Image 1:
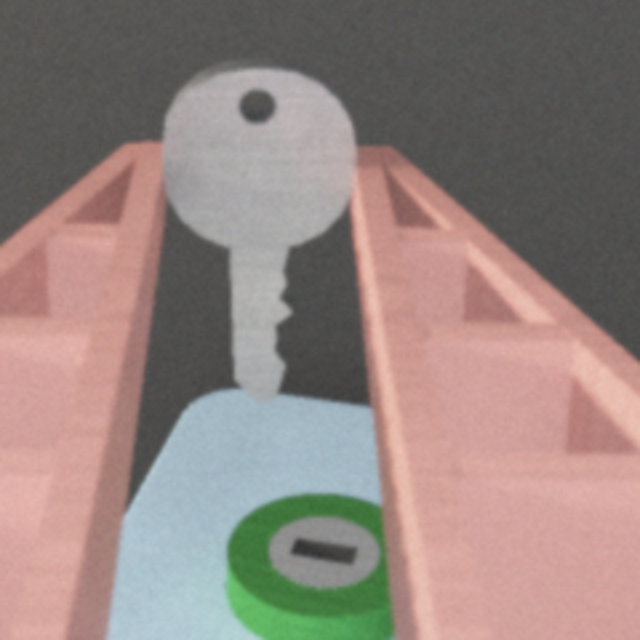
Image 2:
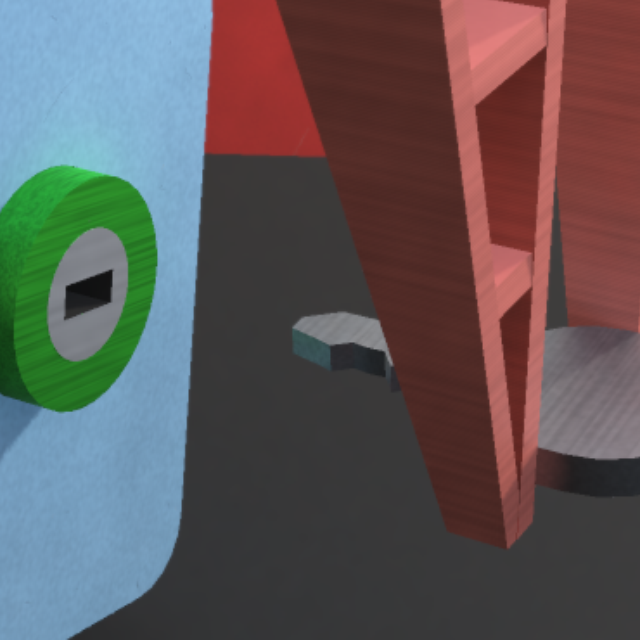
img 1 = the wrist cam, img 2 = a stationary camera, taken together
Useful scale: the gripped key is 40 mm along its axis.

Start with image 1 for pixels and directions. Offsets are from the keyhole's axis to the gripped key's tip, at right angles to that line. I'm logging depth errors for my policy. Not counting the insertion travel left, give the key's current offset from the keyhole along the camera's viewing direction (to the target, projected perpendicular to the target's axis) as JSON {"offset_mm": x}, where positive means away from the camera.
{"offset_mm": 3.2}

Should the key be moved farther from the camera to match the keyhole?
No

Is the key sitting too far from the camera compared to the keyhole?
Yes

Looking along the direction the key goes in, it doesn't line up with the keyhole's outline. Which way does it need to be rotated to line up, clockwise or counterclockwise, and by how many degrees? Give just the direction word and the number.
clockwise 14

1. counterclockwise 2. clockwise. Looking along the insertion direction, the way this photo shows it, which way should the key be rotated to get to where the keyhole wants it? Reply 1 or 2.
2

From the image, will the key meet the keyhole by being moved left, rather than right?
No

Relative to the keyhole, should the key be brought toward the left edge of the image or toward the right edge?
It should be brought toward the right edge.

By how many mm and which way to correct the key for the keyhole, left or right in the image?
7.2 mm right

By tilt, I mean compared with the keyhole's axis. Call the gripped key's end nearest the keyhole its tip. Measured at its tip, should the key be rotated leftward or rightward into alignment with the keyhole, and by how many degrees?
Leftward, 2°

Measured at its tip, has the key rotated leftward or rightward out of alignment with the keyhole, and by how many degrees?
Rightward, 2°
